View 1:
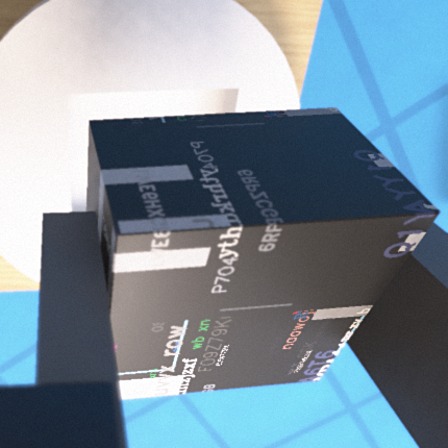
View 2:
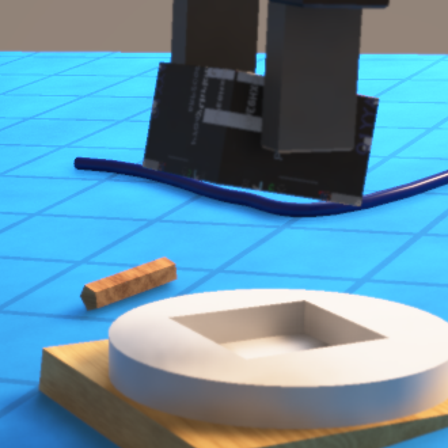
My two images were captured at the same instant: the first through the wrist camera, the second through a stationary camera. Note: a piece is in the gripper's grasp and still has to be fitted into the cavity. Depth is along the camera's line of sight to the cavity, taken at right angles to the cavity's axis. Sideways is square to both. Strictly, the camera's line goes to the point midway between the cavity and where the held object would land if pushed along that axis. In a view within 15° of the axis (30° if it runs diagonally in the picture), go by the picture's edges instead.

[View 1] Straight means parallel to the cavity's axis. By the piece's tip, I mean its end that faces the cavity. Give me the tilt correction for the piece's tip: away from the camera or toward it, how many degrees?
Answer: Away from the camera, 12°

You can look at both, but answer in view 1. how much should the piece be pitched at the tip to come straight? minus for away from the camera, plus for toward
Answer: -12°

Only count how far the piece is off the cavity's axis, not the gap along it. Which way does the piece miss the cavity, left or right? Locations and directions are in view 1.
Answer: right

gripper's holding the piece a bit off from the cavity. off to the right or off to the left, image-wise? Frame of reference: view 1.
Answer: to the right

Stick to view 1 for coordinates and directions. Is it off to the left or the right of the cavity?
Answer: right

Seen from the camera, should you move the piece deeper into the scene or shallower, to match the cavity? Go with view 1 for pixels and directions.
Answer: Deeper

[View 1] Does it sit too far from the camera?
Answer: No.
